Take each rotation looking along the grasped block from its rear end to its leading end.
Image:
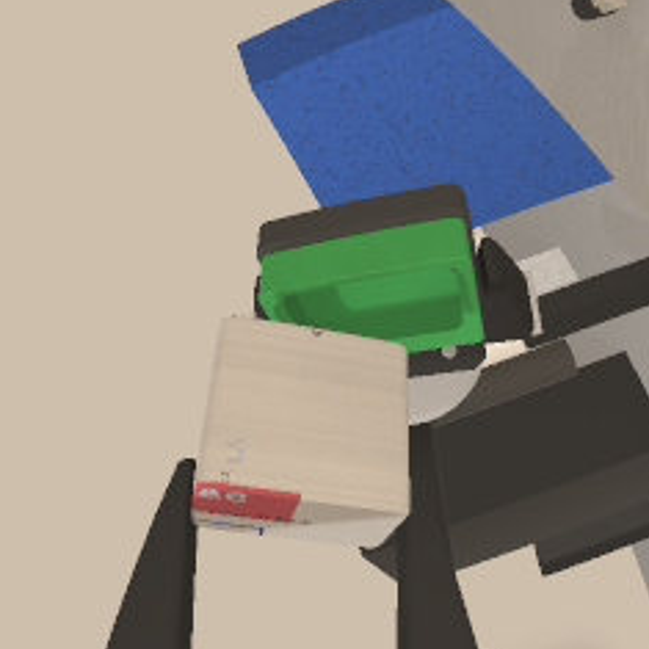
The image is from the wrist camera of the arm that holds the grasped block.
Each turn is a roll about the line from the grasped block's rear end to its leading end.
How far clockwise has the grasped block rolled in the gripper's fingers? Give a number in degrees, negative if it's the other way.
12

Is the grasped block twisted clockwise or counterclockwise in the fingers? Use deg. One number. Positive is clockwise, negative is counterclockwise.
12
